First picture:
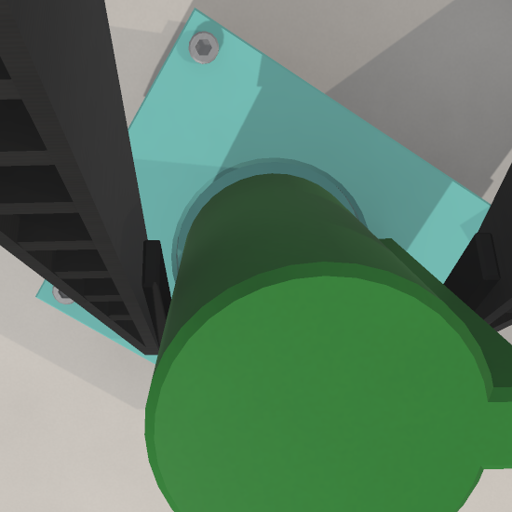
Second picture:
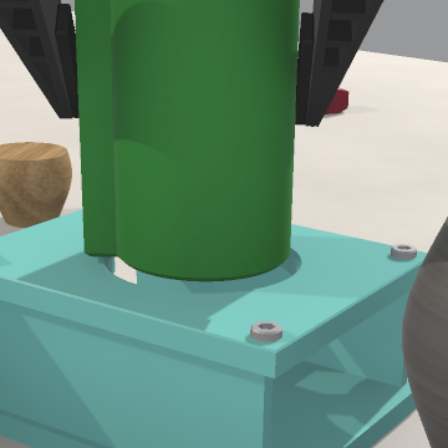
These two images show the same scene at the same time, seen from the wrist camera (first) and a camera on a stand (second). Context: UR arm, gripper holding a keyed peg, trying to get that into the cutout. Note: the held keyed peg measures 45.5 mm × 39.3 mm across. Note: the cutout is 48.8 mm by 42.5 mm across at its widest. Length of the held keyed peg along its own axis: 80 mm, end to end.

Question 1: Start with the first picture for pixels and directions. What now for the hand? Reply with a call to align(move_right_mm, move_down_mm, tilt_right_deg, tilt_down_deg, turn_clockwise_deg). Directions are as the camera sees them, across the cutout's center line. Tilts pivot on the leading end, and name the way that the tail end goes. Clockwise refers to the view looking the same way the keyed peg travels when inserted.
align(-0.1, -0.4, 0, 0, 33)
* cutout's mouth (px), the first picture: x=270, y=259
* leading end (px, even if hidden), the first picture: x=271, y=262
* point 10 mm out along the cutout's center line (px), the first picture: x=274, y=271
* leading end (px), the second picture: x=203, y=253
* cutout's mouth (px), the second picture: x=203, y=258
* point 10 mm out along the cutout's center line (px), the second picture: x=203, y=215
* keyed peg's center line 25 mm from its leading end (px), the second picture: x=203, y=144
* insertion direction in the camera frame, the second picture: [-0.04, 0.91, 0.40]
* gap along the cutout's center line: 1 mm
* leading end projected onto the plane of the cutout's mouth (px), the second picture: x=203, y=258
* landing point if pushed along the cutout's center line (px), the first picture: x=271, y=261
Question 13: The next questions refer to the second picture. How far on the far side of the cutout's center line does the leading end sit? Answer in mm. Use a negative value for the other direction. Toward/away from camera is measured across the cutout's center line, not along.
0
